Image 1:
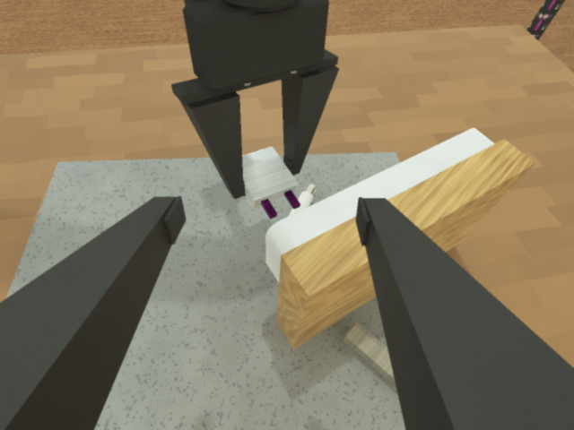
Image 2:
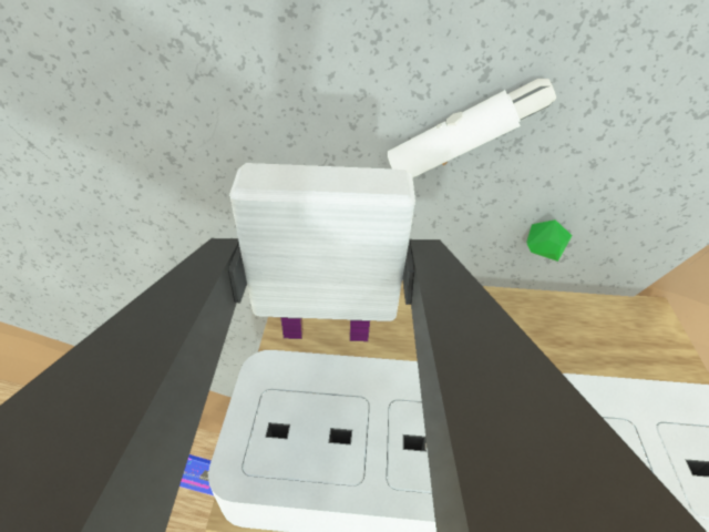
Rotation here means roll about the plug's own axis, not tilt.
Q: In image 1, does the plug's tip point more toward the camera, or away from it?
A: Toward

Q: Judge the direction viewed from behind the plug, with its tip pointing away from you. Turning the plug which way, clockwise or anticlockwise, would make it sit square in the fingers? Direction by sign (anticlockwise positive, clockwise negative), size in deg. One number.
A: 0.1
